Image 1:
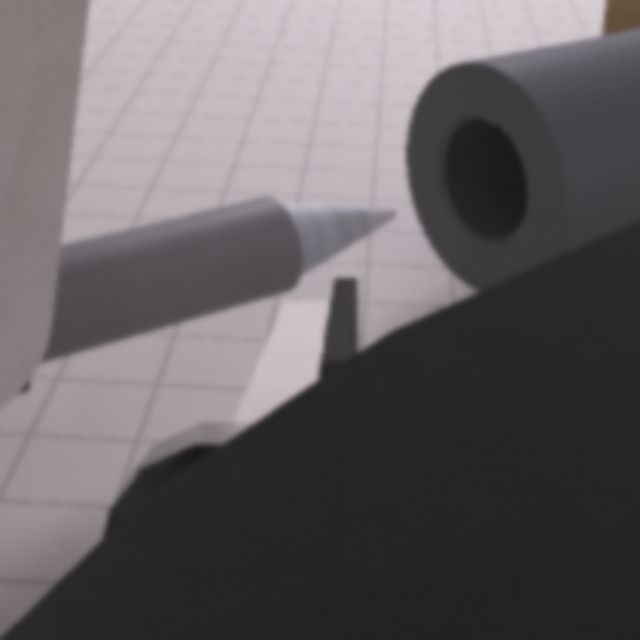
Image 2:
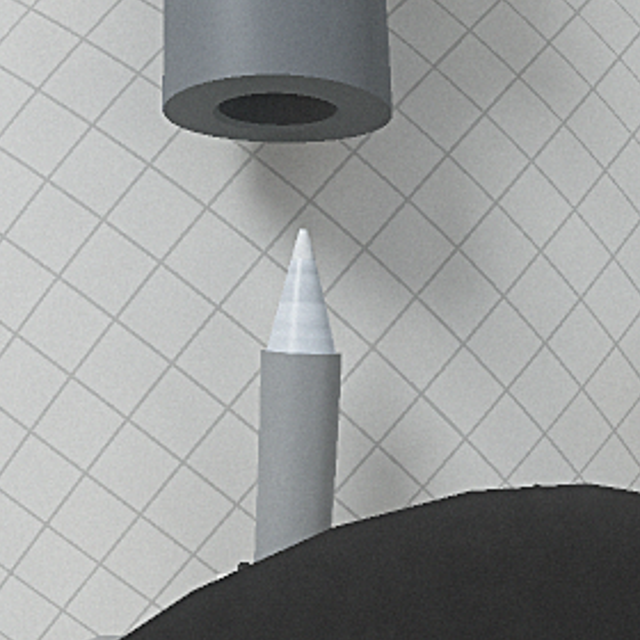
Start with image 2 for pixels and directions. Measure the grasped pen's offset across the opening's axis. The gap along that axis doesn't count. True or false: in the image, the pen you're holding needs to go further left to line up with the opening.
True
